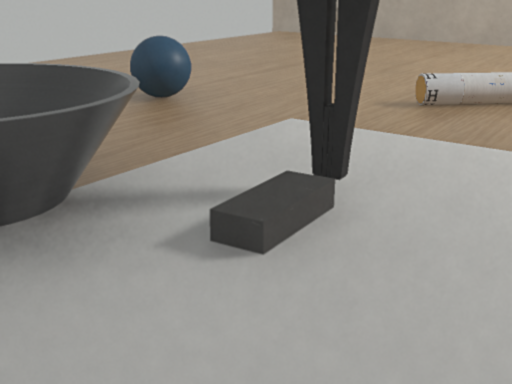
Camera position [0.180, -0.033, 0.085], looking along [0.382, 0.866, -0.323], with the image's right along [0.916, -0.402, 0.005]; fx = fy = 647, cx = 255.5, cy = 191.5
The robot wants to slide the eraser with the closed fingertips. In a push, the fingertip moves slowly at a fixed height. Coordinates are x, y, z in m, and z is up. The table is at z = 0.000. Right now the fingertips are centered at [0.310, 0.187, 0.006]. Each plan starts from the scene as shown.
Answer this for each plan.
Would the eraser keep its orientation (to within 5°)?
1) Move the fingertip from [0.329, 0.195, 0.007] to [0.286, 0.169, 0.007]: Yes
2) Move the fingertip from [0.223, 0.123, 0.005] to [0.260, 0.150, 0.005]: Yes
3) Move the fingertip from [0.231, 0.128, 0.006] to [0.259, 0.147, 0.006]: Yes
